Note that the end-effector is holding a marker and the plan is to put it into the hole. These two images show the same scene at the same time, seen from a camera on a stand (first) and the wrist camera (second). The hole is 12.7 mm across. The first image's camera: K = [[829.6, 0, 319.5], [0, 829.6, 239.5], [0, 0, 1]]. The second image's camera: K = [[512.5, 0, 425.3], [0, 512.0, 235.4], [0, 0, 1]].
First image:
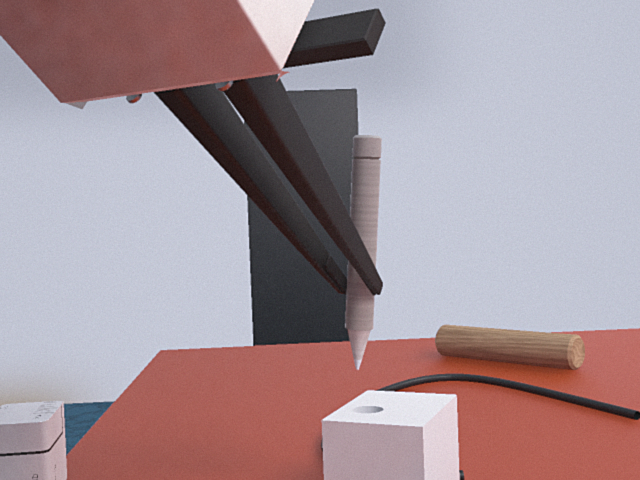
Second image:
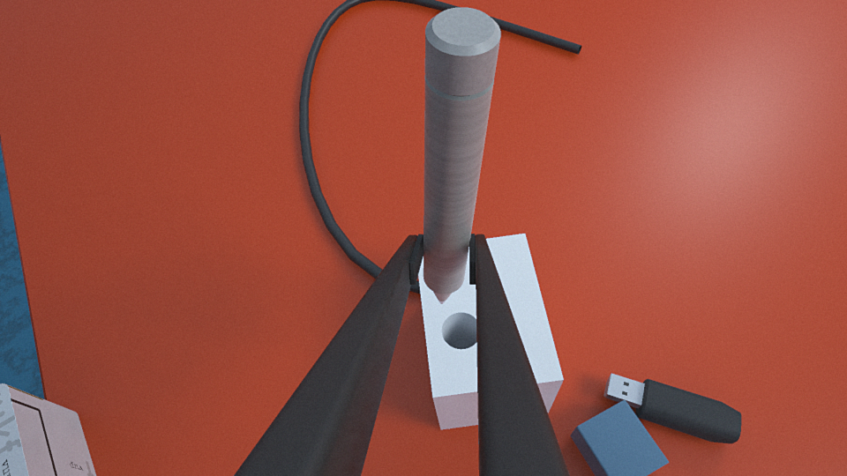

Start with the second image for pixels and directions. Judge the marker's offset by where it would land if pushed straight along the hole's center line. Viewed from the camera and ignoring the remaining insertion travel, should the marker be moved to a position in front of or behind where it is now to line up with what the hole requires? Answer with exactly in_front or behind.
in_front
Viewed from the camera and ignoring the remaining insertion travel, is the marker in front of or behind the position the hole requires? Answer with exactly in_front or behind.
behind
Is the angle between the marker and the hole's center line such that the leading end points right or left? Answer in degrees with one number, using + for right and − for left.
-5
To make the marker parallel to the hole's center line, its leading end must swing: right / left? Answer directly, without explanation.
Right
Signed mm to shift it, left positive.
-5.2 mm
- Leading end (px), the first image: [357, 369]
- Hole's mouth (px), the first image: [367, 409]
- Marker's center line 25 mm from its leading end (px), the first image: [360, 307]
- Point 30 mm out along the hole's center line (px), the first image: [365, 334]
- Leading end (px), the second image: [441, 302]
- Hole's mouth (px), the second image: [461, 330]
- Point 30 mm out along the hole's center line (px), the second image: [458, 287]
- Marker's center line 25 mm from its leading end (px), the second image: [445, 260]
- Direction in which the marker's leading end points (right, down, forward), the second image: [-0.01, 0.55, 0.84]
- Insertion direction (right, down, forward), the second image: [0.08, 0.54, 0.83]
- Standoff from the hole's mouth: 15.4 mm
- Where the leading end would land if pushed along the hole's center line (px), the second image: [444, 323]
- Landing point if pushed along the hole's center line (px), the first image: [358, 406]
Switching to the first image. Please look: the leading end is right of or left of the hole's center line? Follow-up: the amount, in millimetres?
3.6 mm left
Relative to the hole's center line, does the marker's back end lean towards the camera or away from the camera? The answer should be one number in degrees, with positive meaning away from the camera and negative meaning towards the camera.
-2
